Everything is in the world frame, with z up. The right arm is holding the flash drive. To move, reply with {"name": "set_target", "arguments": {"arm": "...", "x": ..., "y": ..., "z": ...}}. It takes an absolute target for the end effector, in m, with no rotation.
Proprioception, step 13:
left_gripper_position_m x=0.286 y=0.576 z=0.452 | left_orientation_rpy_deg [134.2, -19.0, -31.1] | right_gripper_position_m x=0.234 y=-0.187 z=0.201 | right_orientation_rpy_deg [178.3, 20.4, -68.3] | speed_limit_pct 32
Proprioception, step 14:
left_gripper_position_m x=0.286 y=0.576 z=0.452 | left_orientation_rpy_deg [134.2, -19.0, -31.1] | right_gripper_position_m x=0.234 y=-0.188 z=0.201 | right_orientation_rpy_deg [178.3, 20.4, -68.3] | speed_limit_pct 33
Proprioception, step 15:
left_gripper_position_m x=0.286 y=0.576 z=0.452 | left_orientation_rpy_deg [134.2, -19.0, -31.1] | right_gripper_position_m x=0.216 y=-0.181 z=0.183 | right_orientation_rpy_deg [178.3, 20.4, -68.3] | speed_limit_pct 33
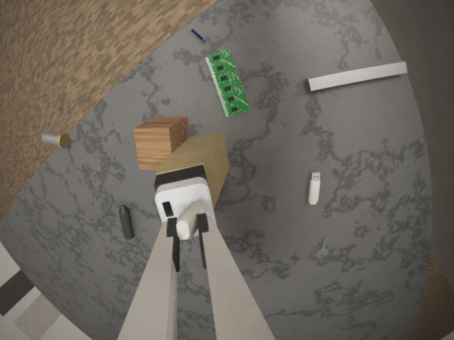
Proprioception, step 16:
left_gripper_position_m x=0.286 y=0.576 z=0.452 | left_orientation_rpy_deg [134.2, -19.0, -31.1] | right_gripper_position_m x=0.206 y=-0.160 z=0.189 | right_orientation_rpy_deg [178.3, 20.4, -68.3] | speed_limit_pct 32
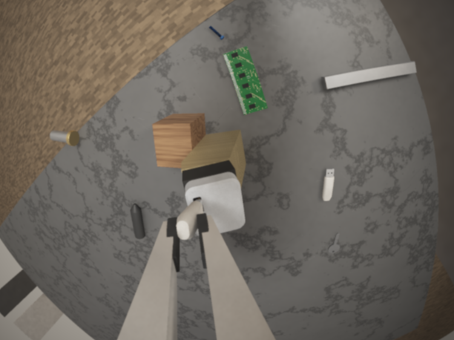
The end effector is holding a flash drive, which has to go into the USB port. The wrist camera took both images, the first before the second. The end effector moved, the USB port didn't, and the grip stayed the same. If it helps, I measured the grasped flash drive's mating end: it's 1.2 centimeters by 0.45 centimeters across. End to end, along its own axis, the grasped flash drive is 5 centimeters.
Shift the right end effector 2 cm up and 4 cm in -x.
{"name": "set_target", "arguments": {"arm": "right", "x": 0.166, "y": -0.160, "z": 0.209}}

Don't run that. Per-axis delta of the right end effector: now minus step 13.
x=-0.028 y=0.027 z=-0.012
